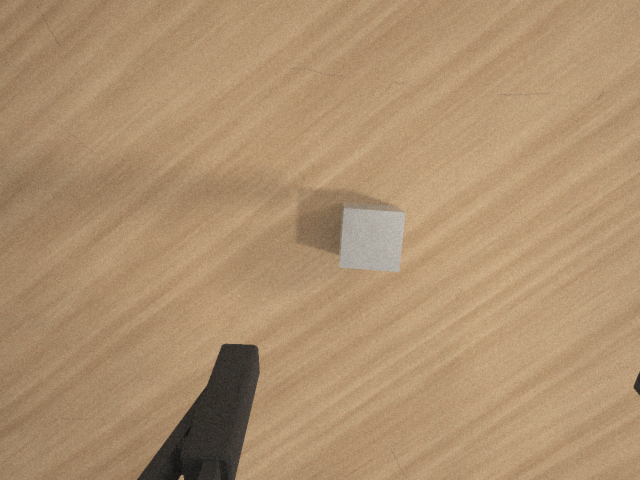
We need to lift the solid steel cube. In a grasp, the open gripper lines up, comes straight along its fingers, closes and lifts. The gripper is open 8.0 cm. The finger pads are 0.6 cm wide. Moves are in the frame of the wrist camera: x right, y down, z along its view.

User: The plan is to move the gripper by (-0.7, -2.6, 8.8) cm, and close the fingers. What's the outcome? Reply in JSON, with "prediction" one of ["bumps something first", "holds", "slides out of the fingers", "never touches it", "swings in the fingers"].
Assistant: {"prediction": "holds"}

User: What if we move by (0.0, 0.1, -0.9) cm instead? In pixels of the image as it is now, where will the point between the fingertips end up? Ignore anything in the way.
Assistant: (459, 385)

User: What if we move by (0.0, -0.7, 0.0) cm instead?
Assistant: (445, 334)

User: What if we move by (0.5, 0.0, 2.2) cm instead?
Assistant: (441, 342)

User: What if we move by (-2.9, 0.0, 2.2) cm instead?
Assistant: (310, 342)

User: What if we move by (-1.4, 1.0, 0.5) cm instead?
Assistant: (378, 406)

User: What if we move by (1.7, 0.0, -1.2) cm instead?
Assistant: (558, 384)

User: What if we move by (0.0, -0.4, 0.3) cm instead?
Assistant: (442, 344)
